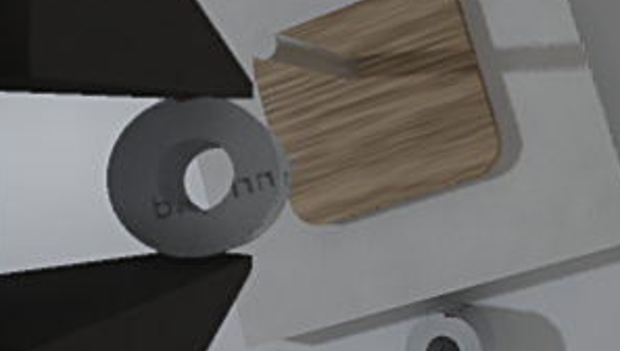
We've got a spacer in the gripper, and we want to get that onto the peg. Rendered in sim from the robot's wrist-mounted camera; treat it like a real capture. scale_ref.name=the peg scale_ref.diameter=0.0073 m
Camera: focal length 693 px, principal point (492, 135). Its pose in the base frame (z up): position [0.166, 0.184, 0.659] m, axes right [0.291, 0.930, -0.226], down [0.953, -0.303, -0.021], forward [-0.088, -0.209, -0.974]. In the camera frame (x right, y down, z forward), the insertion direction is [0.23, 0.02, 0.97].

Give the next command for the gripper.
Tilt the spacer's back end 8° down in the image and 23° away from the camera, pivoting on its leading end. Move the spacer 29 mm up in the image and 24 mm away from the camera. Then guide it straight on.
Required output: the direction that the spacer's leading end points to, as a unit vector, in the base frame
[-0.04, -0.41, -0.91]
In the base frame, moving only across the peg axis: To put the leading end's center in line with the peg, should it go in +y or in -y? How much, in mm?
10 mm -y
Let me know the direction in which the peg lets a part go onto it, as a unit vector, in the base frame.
[0.00, 0.00, -1.00]
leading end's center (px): (218, 180)
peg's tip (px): (263, 44)
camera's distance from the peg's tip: 18.5 cm
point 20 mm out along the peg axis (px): (214, 31)
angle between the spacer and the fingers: 31°
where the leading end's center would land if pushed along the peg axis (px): (336, 172)
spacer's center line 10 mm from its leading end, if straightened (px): (180, 182)
